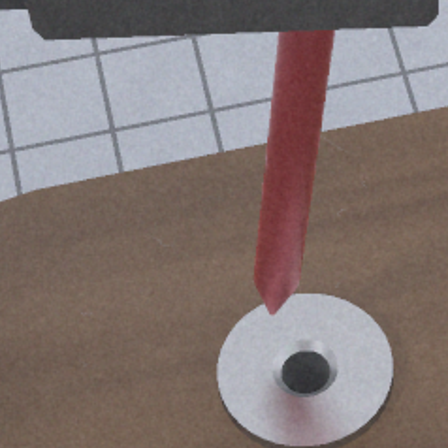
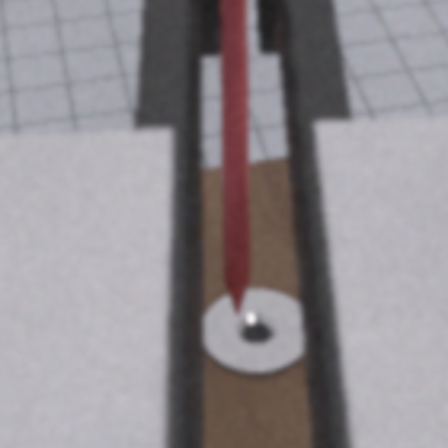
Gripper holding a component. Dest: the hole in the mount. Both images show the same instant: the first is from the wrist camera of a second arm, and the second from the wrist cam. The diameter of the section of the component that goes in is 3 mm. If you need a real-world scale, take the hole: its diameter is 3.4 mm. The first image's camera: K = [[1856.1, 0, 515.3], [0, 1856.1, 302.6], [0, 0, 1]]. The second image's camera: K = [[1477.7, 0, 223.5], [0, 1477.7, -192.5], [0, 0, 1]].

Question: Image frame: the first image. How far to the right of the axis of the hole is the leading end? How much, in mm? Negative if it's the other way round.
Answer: -2
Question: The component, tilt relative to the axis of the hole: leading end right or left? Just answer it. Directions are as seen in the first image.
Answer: Left
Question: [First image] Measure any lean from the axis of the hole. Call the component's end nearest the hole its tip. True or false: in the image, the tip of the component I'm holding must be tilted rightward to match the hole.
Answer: True
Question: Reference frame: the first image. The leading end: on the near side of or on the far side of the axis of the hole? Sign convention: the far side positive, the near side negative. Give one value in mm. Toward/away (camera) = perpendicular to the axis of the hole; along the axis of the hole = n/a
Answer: 2
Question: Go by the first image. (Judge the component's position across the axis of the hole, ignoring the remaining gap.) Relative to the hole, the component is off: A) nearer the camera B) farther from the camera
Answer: B
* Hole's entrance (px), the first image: [305, 367]
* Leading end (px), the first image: [272, 312]
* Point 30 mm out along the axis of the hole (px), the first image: [272, 103]
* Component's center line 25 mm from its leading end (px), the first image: [299, 87]
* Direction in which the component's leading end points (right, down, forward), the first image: [-0.17, 0.51, 0.84]
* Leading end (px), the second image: [237, 314]
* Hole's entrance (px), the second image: [256, 329]
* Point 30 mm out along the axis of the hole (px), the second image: [252, 109]
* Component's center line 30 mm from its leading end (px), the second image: [234, 65]
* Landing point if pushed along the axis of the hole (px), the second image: [238, 342]
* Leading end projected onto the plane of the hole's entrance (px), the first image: [276, 343]
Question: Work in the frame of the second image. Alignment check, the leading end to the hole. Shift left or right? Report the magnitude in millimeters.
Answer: Right, 2 mm
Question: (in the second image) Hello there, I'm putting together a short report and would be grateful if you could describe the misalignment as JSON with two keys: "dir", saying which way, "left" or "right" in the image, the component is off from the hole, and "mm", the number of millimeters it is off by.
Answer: {"dir": "left", "mm": 2}
